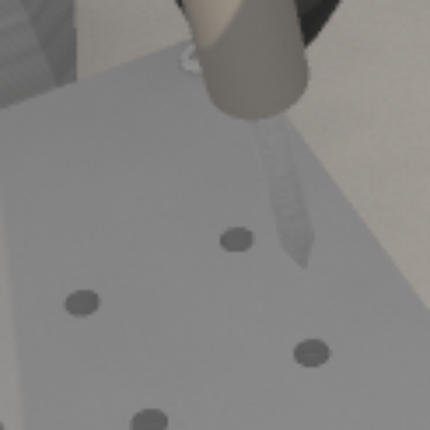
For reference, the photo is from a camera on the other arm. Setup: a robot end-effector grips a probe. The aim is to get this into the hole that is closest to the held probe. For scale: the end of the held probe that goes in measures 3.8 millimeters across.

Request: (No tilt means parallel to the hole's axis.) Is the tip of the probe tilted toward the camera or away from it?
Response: away
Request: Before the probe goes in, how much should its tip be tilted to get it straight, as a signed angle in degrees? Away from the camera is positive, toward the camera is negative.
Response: -8°
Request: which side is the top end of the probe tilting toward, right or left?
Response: left
